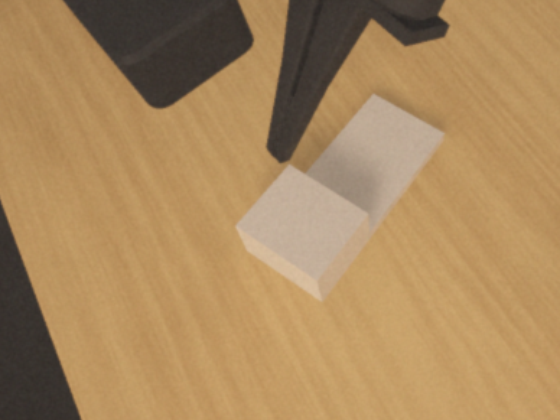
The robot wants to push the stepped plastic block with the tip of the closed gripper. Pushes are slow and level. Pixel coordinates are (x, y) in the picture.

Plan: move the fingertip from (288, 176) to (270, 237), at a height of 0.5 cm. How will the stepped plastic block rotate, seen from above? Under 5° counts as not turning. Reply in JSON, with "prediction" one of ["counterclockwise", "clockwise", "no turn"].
{"prediction": "counterclockwise"}

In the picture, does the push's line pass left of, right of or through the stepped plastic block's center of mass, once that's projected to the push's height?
Left of it

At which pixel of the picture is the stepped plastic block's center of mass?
(327, 209)

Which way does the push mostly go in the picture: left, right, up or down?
down
